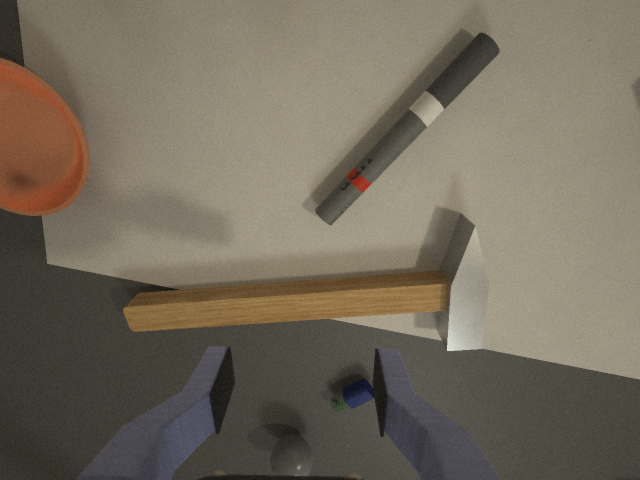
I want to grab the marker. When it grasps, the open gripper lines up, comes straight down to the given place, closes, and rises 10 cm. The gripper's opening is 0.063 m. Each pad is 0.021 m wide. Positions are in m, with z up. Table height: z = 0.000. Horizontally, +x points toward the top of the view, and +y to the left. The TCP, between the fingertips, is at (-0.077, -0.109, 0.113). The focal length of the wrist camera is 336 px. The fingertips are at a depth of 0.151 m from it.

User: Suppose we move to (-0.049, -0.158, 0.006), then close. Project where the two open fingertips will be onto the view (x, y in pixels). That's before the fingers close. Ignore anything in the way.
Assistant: (337, 223) and (426, 223)

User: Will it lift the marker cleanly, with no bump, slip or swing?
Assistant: No
